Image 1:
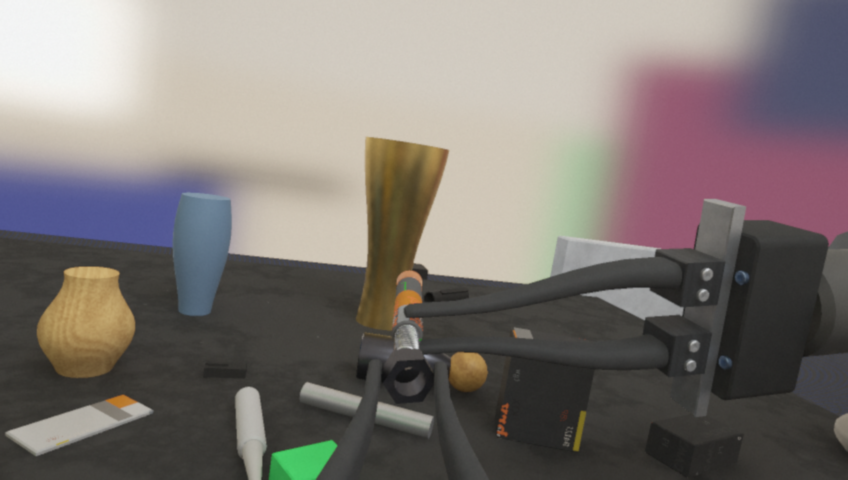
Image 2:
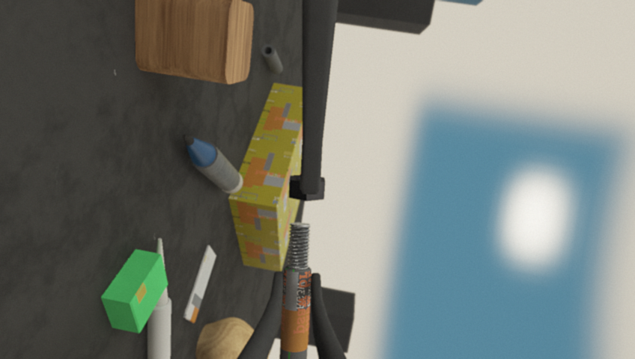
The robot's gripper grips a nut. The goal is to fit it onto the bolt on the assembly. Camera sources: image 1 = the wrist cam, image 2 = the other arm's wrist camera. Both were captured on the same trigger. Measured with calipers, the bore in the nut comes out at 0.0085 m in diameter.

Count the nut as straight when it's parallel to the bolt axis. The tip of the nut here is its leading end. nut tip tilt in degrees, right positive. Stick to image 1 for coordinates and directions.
-11
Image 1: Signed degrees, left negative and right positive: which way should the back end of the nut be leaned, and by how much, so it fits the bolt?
-11°
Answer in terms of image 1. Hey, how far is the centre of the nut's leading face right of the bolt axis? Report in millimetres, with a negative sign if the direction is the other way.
0
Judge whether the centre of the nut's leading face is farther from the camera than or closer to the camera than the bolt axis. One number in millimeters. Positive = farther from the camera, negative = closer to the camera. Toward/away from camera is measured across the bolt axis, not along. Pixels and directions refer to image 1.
-2
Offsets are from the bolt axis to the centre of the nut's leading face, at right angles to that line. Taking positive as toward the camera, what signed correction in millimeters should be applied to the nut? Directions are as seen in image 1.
-2 mm
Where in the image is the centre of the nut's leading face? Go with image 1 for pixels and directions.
(405, 369)
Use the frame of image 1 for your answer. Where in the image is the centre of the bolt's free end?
(406, 358)
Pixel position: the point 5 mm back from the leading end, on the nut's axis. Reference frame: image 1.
(408, 378)
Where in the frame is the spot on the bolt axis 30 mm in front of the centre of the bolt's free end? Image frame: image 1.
(403, 415)
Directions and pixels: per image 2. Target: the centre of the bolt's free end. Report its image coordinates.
(300, 223)
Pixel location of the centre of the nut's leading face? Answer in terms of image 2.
(306, 196)
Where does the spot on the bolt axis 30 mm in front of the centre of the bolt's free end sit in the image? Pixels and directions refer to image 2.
(304, 142)
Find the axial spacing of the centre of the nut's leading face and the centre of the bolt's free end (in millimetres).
10
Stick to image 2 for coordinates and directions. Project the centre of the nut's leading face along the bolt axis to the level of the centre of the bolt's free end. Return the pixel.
(304, 224)
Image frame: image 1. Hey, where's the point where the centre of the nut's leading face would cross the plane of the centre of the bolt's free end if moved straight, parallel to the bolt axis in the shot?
(406, 352)
